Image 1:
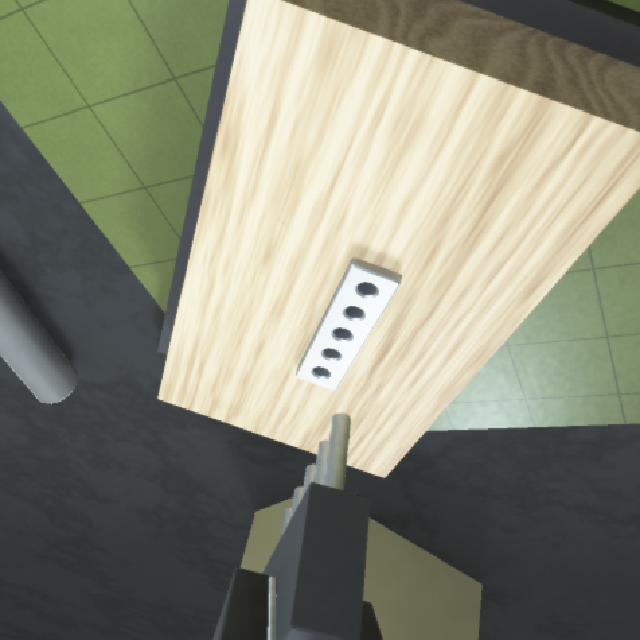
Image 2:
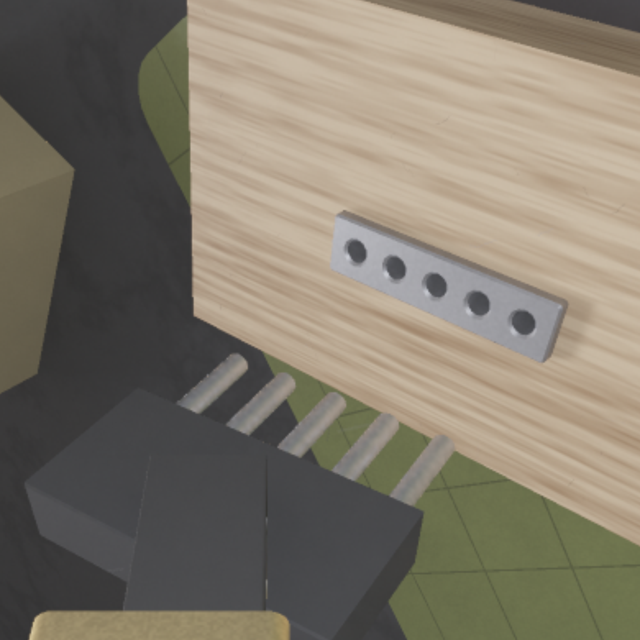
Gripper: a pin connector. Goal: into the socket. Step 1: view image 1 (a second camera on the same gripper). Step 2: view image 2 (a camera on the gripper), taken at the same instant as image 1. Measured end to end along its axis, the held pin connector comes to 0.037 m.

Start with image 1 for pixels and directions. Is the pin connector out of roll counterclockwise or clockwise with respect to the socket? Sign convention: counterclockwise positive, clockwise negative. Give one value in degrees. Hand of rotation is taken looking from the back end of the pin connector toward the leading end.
+1

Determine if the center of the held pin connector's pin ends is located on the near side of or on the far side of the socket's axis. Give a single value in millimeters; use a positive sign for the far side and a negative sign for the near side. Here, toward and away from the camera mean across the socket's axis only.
-7

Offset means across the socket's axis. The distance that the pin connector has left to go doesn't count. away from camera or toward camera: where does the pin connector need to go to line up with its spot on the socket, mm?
away from camera, 7 mm

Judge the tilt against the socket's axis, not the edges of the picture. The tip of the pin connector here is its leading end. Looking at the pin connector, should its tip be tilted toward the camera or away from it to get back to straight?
toward
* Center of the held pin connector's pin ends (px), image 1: (314, 469)
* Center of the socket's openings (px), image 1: (342, 335)
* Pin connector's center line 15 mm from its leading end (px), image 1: (304, 546)
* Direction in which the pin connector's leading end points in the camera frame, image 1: [0.16, -0.70, 0.69]
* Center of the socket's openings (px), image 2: (434, 286)
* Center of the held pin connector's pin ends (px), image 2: (336, 401)
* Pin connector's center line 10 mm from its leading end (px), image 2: (297, 443)
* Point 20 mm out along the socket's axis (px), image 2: (364, 335)
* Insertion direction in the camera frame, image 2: [0.63, -0.53, 0.57]
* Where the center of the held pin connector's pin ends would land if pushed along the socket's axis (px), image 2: (470, 300)
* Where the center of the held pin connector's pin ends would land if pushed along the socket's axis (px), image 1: (350, 316)
